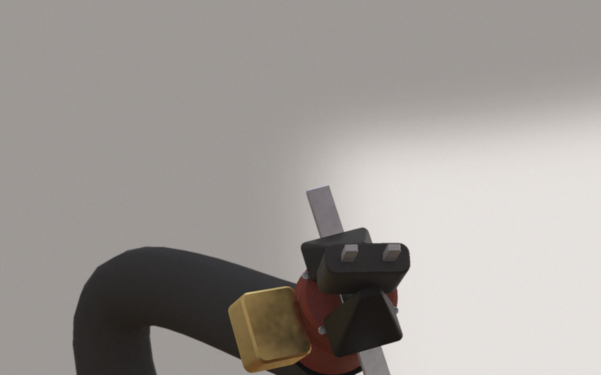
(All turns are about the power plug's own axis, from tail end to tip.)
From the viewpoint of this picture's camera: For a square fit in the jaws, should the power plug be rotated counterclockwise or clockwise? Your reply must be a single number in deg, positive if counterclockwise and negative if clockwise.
14
